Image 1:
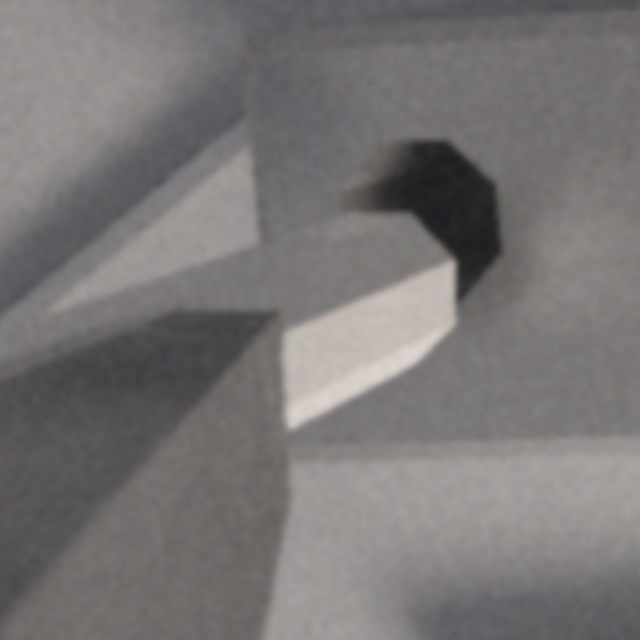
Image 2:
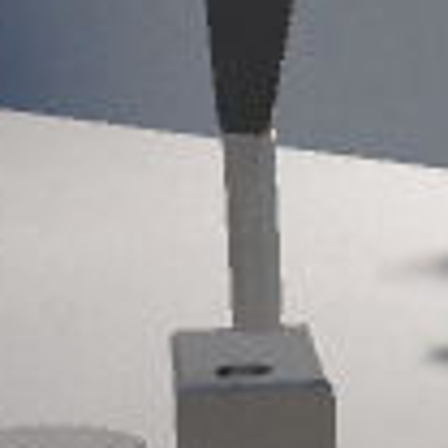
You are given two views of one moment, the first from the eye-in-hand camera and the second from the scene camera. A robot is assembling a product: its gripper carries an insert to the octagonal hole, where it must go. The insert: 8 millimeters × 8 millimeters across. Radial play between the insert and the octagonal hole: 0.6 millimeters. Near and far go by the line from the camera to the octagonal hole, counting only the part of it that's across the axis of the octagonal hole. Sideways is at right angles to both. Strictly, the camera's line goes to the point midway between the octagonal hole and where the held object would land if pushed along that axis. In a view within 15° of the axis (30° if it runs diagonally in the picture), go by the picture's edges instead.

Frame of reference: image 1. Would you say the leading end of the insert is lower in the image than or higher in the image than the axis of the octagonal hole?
lower
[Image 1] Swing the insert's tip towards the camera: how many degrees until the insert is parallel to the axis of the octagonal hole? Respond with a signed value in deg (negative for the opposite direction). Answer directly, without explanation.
0
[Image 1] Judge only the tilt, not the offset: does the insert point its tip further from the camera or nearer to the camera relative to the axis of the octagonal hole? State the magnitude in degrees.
0°
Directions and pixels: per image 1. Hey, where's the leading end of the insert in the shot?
(382, 288)
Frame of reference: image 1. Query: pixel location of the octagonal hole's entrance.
(420, 222)
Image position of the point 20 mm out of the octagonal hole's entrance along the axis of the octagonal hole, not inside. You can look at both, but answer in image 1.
(268, 278)
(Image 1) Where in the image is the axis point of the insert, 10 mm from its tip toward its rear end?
(305, 321)
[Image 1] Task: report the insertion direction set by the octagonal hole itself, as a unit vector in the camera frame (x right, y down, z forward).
[0.15, -0.11, 0.98]
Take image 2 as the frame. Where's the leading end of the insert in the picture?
(258, 328)
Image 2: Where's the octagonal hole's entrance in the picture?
(243, 370)
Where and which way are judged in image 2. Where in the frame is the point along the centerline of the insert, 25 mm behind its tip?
(250, 169)
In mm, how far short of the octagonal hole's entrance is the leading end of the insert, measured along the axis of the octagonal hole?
7 mm
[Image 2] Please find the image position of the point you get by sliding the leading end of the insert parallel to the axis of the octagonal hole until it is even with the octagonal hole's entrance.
(260, 369)
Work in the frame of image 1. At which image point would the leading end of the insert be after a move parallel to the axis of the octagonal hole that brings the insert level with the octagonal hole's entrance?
(427, 269)
